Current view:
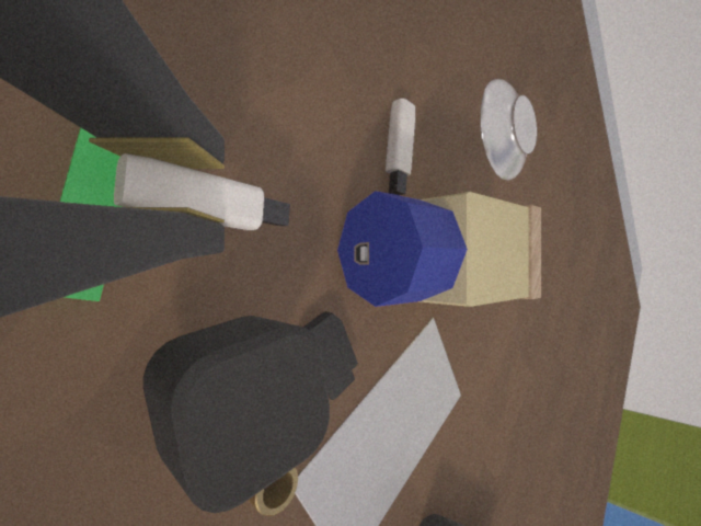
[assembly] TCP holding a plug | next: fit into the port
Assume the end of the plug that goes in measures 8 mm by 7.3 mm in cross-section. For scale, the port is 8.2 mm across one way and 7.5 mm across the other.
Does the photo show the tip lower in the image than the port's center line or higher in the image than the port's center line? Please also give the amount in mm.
13.5 mm higher
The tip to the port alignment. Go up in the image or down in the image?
Down
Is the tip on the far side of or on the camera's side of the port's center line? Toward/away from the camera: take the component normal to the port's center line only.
Camera's side
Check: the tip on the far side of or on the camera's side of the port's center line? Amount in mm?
2.3 mm to the camera's side
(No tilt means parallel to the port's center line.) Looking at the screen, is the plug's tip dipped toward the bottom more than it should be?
Yes
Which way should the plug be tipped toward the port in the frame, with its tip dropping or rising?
rising
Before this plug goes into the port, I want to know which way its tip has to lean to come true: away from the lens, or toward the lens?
Toward the lens
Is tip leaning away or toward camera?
away
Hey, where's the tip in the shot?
[283, 215]
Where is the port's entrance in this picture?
[361, 253]
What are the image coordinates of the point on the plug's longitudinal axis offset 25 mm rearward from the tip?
[219, 201]
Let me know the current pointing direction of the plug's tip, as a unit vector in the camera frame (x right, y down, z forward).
[0.68, 0.08, 0.73]
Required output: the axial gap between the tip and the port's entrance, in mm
43.9
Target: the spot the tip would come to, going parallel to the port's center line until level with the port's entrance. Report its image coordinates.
[367, 224]
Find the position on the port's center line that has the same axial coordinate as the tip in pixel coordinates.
[278, 251]
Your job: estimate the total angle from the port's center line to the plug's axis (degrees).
6
